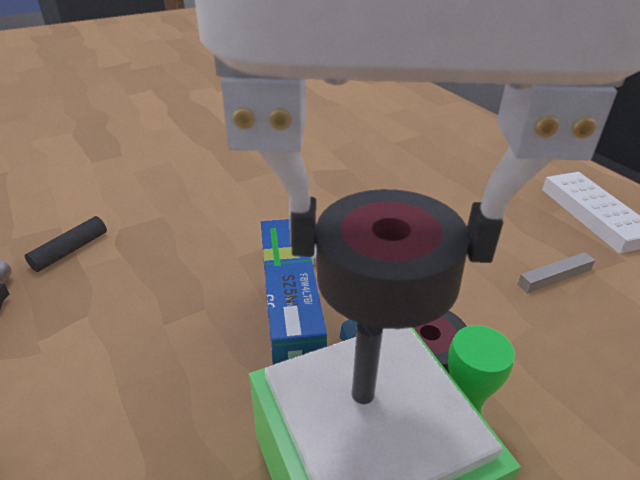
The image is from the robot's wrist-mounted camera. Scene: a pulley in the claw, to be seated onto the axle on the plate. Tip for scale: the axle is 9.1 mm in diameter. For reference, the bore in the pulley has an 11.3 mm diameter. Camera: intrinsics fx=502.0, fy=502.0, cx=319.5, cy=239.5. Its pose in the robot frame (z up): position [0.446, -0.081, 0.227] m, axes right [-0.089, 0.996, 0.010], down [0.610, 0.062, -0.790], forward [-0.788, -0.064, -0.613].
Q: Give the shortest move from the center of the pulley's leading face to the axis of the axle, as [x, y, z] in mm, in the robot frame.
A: [-3.0, -3.5, 0.0]

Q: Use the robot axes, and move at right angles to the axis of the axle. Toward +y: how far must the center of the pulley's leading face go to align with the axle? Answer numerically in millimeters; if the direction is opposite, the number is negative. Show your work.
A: Move to the right ≈ -3.8 mm, along [0.08, 1.00, 0.00]
Move further from the camera ≈ 2.7 mm, along [-1.00, 0.08, 0.00]
y: -3.8 × 1.0 + 2.7 × 0.08 = -3.6 mm
Final answer: -3.6

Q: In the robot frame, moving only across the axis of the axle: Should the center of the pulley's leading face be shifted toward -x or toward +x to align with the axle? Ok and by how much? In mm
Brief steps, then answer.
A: Move to the right ≈ -3.8 mm, along [0.08, 1.00, 0.00]
Move further from the camera ≈ 2.7 mm, along [-1.00, 0.08, 0.00]
x: -3.8 × 0.08 + 2.7 × -1.0 = -3.0 mm
Final answer: 3.0 mm -x

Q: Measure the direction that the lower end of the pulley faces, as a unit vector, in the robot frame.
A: [0.01, 0.03, -1.00]

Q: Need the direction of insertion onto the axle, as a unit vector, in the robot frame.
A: [0.00, 0.00, -1.00]

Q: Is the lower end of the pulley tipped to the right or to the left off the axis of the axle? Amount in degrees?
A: 2° right

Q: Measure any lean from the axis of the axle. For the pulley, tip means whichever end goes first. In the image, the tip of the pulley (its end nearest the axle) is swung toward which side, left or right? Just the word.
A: right
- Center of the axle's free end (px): (370, 326)
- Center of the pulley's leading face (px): (387, 278)
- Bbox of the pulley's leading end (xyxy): [317, 236, 459, 331]
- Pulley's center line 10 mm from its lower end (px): (389, 253)
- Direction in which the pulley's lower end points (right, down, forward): [0.02, 0.79, 0.61]
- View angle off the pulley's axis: 49°
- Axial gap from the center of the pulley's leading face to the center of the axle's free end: 25.4 mm
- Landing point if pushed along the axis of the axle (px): (380, 334)
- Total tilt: 2°
